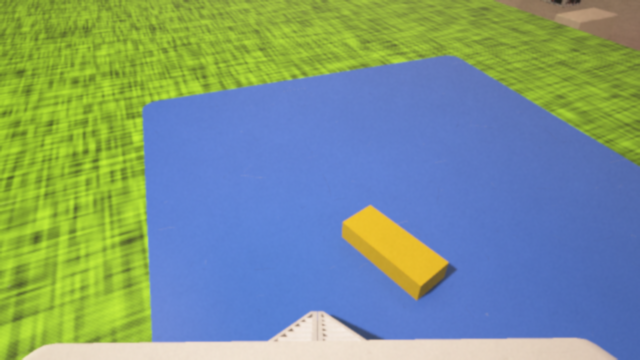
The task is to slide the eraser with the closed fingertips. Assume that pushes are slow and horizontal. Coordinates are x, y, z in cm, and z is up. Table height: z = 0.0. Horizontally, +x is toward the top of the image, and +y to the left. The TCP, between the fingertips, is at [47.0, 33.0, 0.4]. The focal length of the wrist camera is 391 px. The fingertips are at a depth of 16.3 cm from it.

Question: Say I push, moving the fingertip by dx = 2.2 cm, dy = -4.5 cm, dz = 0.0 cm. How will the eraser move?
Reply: It slides, and turns counterclockwise by about 20° (seen from above).

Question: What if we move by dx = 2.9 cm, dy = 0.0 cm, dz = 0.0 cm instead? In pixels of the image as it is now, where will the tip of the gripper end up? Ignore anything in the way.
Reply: [317, 263]
